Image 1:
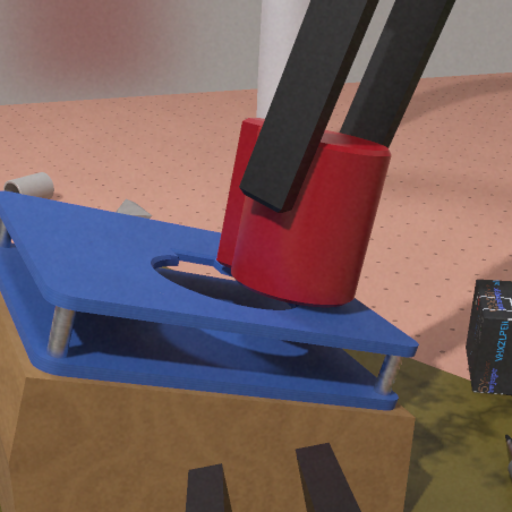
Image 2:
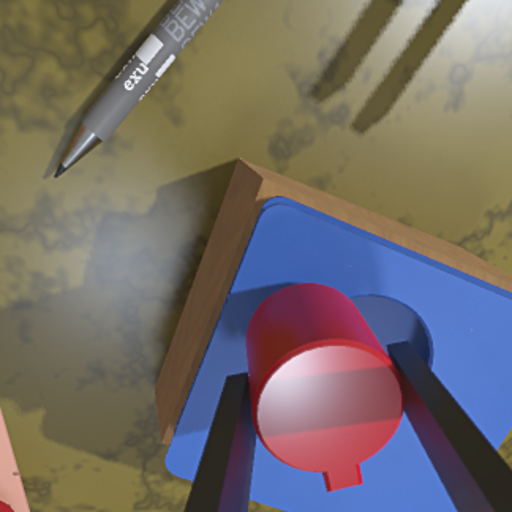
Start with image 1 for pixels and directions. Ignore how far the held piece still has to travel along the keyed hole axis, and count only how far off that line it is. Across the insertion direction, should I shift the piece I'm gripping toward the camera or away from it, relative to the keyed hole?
I should shift it toward the camera.
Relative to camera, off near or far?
Far
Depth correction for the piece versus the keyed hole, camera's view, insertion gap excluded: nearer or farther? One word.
nearer
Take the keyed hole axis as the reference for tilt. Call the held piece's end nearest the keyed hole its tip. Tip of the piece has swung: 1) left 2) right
2
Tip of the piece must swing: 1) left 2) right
1
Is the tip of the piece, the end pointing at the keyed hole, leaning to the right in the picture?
Yes
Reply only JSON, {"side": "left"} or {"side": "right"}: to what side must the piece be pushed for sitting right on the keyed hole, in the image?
{"side": "left"}
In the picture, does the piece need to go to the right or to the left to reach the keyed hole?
It needs to go to the left.
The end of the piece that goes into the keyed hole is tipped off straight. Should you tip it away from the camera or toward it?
toward
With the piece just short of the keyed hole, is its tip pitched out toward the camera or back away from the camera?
Back away from the camera
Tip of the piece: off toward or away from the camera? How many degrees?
Away, 2°
